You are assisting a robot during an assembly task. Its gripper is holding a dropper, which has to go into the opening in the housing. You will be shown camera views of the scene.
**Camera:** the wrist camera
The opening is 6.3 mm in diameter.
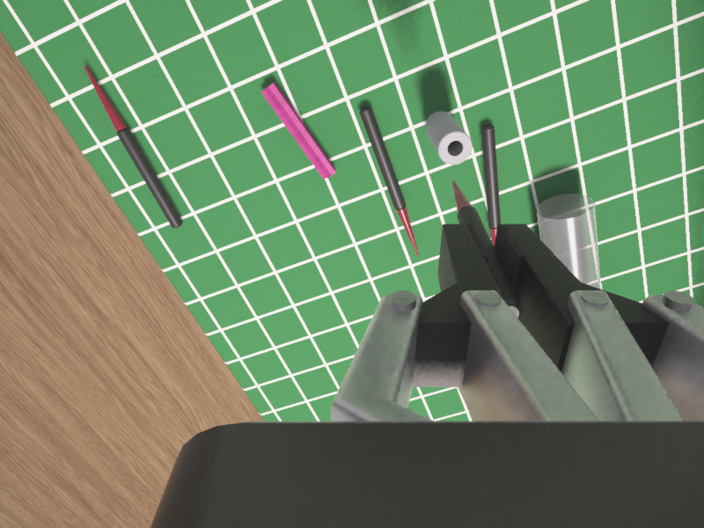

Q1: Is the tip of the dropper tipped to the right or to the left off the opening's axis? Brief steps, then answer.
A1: Tip at (453, 182)
50 mm back along its center line: (479, 243)
If it were straight, that would be at (488, 244)
The difference has a component of 8.8 px to the left
At about 3.71 px/mm, that's 8.8 / 3.71 = 2.4 mm
Its back end leans asin(2.4 / 50) = 3° that way, so its tip points to the right
Final answer: Right
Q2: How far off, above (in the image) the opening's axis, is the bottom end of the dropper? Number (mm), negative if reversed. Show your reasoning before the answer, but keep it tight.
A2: Tip at (453, 182), opening at (455, 148)
Gap along the axis ≈ 27.3 mm
Pushed straight in, it lands at (441, 160)
Its miss has a component of 11.6 px toward the bottom of the picture
Scale that way ≈ 2.42 px/mm
Offset = 11.6 / 2.42 = 4.8 mm
Final answer: -4.8
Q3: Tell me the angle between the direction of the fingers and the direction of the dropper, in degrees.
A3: 3
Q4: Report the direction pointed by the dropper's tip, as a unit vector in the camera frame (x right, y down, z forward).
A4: [0.05, -0.48, 0.87]
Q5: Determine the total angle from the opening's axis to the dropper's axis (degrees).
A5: 3
